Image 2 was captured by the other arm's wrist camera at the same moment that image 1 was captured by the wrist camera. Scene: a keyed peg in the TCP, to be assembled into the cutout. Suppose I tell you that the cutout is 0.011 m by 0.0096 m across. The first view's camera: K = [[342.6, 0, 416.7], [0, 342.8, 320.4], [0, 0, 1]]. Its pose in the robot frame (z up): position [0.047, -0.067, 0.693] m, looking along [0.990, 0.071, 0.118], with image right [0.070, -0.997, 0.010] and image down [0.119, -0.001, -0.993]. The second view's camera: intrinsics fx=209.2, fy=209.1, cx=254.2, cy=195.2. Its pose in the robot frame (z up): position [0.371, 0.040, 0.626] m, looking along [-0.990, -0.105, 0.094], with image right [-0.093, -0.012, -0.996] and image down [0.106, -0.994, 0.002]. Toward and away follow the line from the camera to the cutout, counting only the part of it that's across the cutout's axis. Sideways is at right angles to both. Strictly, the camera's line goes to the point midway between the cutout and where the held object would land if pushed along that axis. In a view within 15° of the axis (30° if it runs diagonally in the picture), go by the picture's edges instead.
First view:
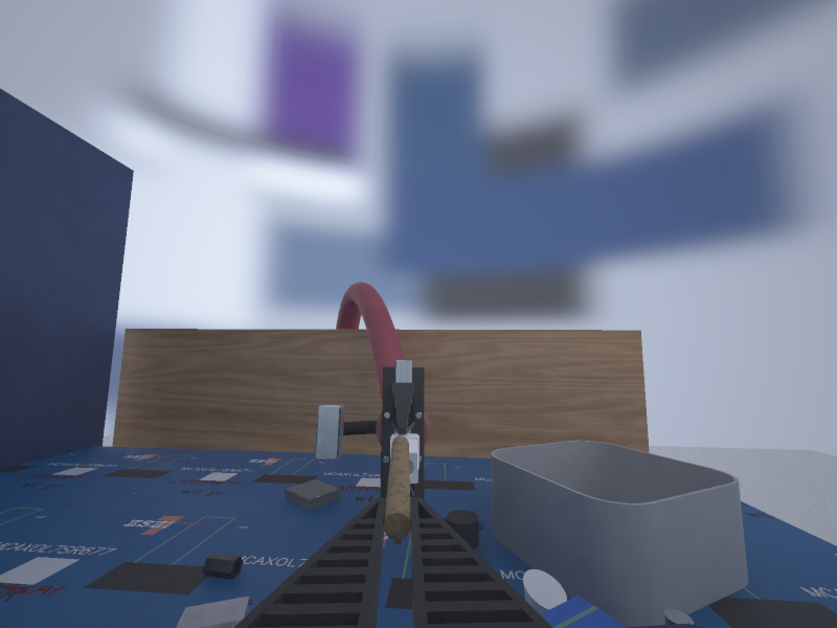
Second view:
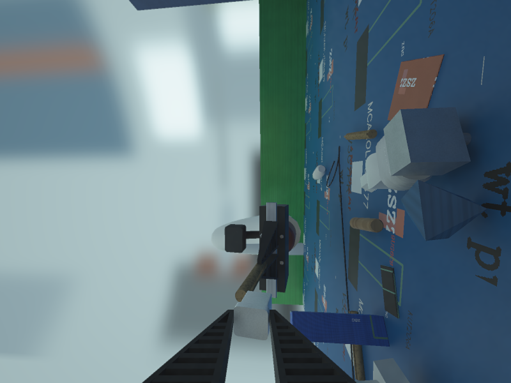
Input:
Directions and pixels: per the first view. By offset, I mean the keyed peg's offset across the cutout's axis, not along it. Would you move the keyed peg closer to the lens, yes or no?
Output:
No
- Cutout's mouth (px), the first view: (404, 468)
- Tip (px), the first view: (400, 444)
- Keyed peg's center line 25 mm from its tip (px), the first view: (399, 465)
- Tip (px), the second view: (241, 296)
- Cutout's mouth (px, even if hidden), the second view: (259, 302)
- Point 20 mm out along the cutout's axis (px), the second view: (264, 289)
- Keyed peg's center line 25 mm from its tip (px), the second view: (250, 281)
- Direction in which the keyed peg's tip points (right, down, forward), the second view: [-0.23, 0.00, -0.97]
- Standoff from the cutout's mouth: 0.2 mm
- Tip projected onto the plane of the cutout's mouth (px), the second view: (241, 296)
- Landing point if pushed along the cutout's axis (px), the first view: (400, 444)
